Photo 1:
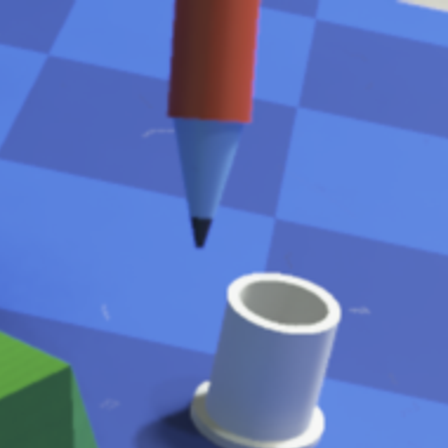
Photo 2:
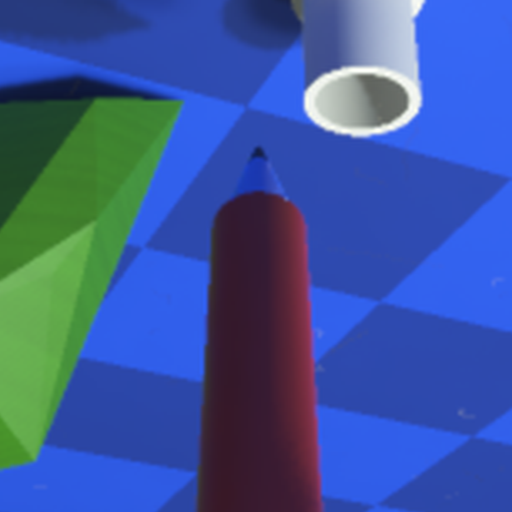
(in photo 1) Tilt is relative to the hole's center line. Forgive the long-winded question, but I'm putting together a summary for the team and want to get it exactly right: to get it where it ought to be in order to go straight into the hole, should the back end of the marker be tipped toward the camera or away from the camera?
Toward
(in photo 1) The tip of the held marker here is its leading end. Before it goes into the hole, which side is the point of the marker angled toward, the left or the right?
It's angled toward the right.
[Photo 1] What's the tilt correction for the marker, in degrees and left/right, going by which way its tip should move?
8° left
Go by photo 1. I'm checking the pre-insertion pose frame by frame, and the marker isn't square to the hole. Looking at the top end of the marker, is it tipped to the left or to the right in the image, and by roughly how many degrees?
To the left, about 8°
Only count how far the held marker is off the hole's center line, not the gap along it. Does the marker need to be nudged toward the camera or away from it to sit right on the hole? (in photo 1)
Away from it
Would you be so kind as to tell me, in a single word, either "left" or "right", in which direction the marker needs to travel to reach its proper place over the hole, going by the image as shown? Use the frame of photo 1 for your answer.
right
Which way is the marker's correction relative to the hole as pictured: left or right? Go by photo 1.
Right
